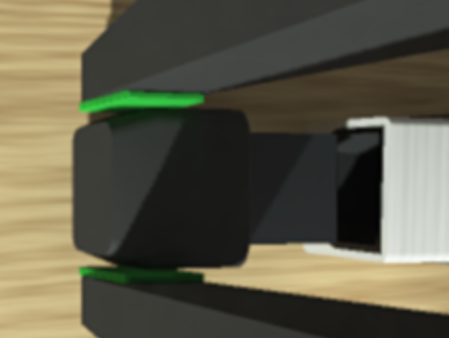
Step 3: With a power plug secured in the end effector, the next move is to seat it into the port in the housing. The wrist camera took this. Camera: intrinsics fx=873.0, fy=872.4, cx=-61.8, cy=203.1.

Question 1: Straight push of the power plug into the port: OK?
No. Twist the power plug 2° clockwise, as seen from its back end. Then push it straight in.
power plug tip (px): (307, 189)
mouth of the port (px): (343, 188)
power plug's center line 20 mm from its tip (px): (190, 189)
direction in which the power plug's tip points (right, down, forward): [0.97, 0.00, 0.25]
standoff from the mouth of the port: 7 mm
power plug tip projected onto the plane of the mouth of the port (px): (344, 189)
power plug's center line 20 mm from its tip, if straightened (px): (190, 189)
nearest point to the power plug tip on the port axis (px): (307, 188)
